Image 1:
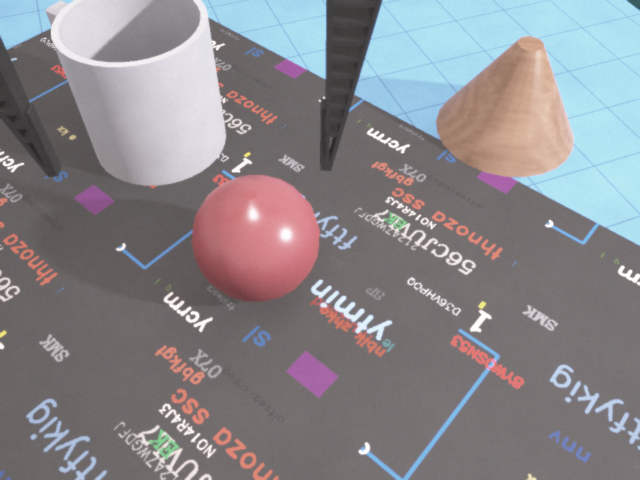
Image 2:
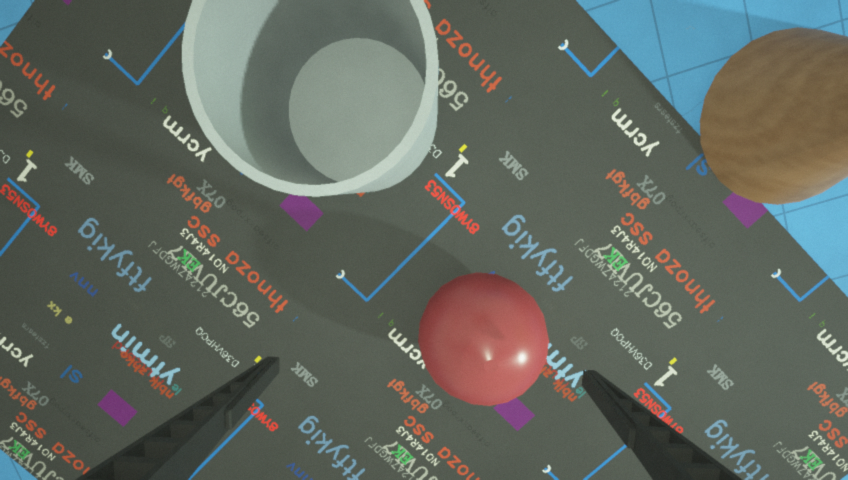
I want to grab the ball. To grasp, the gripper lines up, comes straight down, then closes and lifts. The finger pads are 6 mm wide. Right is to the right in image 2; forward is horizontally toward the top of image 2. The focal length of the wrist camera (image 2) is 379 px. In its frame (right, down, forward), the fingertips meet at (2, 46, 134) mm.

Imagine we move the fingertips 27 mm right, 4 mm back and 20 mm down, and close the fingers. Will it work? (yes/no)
no

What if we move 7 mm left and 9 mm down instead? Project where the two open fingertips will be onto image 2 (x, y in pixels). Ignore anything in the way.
(272, 353) and (554, 365)

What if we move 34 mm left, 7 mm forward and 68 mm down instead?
(268, 292) and (468, 300)

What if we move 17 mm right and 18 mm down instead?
(339, 344) and (608, 355)

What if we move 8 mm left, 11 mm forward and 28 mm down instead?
(285, 309) and (537, 319)

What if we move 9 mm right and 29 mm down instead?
(328, 333) and (577, 343)

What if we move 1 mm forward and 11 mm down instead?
(291, 349) and (571, 361)

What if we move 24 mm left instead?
(212, 363) and (511, 376)

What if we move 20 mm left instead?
(224, 363) and (523, 376)
